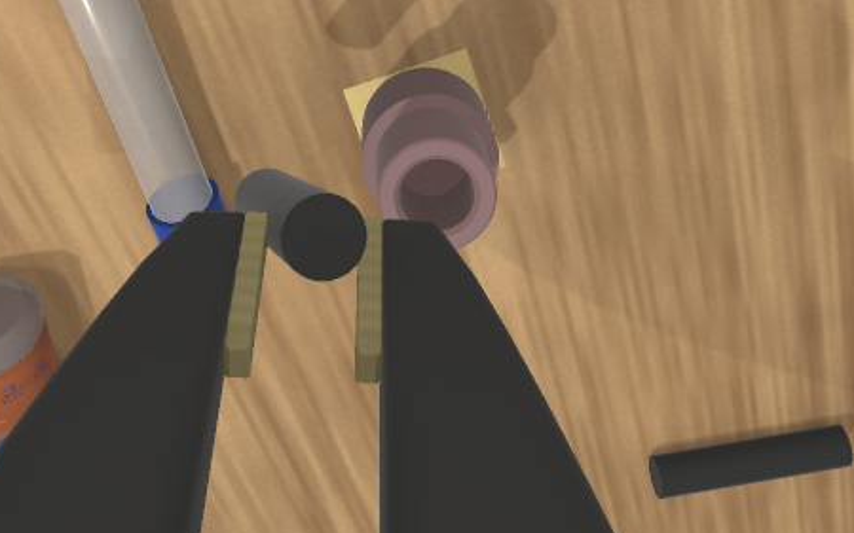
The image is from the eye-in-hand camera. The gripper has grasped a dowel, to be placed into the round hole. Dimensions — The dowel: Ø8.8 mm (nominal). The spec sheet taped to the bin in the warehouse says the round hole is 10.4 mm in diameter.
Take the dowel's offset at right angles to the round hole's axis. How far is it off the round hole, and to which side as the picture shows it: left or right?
22.9 mm to the left
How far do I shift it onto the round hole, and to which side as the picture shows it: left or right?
22.9 mm to the right
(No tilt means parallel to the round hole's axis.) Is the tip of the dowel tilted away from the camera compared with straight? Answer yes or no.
yes
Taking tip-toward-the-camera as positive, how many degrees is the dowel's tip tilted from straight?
-15 degrees
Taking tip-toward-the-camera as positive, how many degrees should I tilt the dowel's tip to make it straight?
15 degrees
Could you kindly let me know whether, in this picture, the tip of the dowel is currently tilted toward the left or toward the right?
The tip is tilted toward the left.
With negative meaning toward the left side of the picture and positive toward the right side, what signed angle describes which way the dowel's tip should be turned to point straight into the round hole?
+12°
